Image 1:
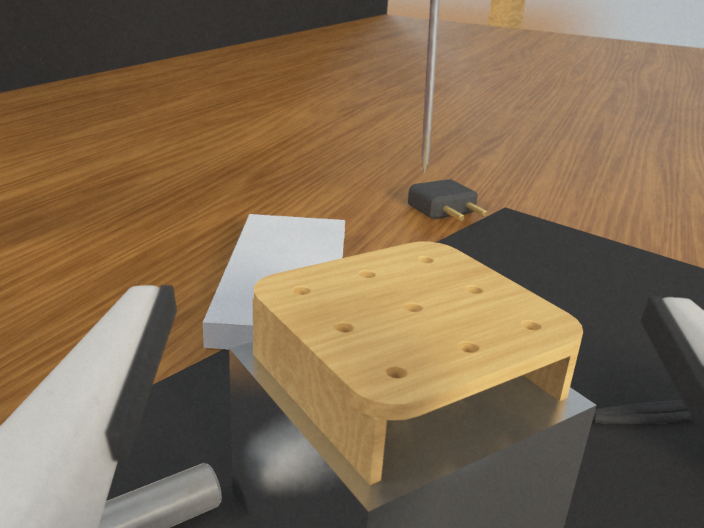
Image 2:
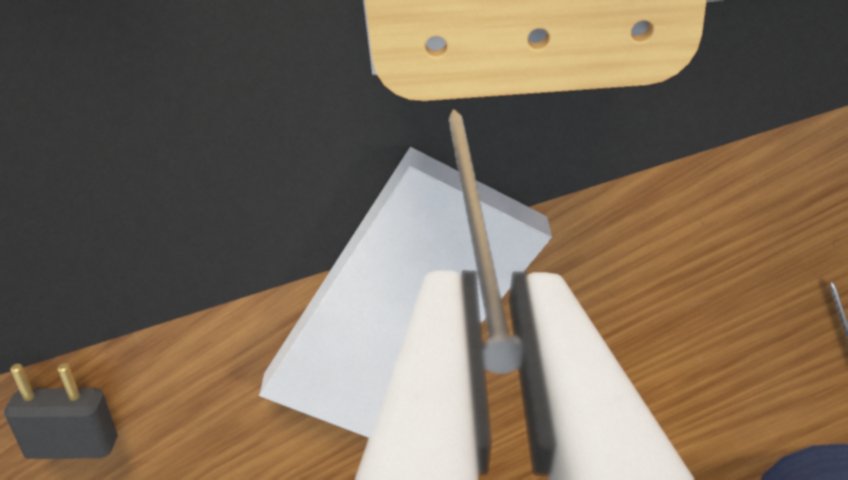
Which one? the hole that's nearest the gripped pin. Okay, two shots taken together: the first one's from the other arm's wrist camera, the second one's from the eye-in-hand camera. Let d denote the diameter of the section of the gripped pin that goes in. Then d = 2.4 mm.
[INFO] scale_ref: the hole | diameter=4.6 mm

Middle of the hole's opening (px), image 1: (425, 259)
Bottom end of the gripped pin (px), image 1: (424, 173)
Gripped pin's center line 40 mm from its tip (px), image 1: (433, 27)
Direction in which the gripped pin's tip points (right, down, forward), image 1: [-0.01, 0.89, 0.46]
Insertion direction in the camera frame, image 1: [-0.06, 0.90, 0.44]
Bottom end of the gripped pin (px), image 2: (453, 110)
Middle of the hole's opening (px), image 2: (436, 47)
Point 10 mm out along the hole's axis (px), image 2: (436, 65)
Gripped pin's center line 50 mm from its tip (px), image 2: (487, 276)
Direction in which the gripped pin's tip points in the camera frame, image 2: [-0.06, -0.58, 0.82]
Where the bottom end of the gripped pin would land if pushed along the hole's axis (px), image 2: (449, 54)
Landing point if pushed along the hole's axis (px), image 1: (414, 258)

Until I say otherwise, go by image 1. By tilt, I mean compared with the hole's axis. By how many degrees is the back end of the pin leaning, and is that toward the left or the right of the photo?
3°, toward the left.

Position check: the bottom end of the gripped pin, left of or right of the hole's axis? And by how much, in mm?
Left, 3 mm

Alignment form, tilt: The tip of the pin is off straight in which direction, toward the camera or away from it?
The tip is off straight by 2° away from the camera.

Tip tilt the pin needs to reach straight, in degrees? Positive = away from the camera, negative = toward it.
-2°
